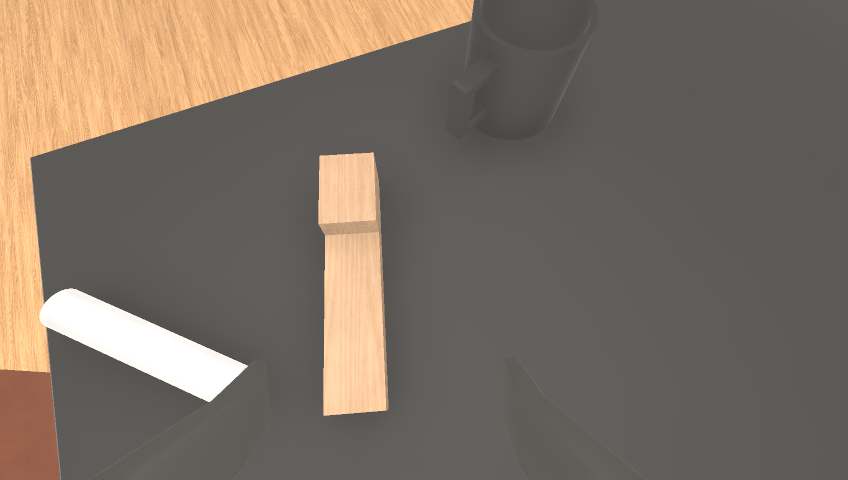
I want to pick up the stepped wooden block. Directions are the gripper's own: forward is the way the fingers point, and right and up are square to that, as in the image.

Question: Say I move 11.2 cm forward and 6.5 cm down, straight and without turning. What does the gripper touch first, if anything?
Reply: The stepped wooden block

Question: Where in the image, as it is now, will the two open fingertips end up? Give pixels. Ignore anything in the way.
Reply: (343, 394) and (461, 393)

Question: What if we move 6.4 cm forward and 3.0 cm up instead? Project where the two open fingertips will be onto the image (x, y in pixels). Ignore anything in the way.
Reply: (315, 255) and (475, 253)

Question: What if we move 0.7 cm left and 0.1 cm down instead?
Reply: (247, 397) and (481, 394)
